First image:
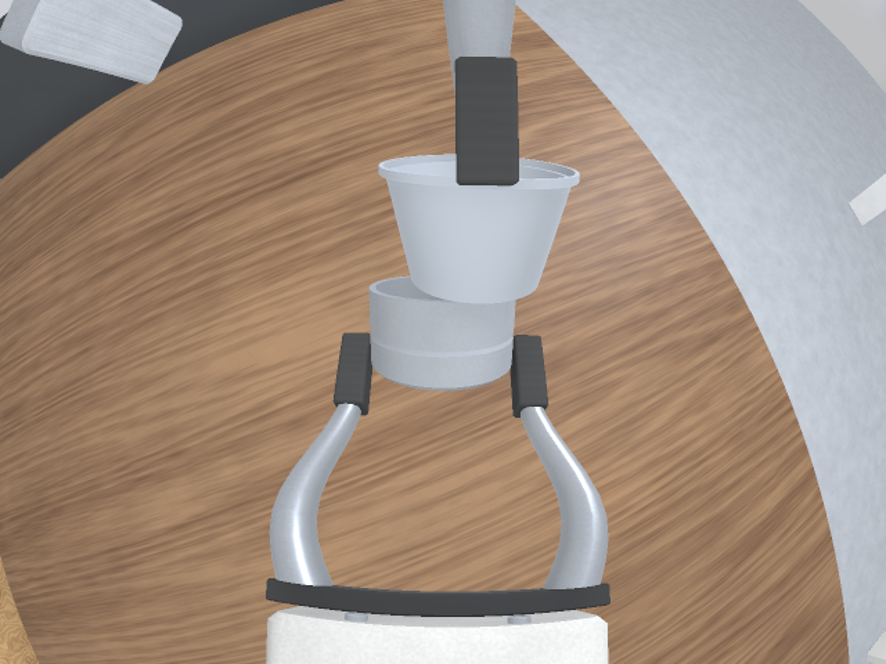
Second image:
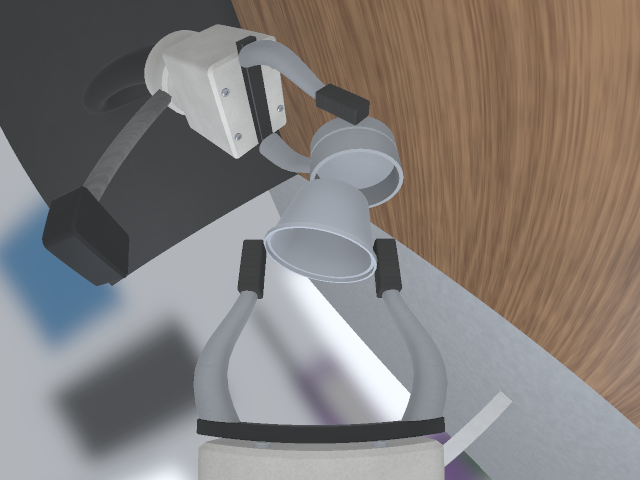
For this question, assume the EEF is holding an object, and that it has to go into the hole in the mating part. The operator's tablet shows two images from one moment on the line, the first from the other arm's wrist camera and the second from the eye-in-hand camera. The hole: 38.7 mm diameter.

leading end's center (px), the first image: (474, 276)
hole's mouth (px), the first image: (442, 286)
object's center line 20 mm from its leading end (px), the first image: (478, 201)
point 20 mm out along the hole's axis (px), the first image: (443, 216)
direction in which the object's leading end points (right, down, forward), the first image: [-0.01, 0.87, 0.49]
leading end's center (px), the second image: (332, 202)
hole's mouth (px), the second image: (356, 182)
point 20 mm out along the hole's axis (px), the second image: (360, 219)
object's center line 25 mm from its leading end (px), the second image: (321, 249)
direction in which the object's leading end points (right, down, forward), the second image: [0.22, -0.85, 0.48]
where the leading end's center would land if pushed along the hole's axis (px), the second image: (332, 194)
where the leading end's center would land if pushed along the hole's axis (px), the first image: (474, 294)
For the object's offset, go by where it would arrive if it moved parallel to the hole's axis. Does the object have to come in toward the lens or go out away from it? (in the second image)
in
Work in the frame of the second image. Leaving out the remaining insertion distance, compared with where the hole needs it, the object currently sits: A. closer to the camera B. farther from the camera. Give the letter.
B
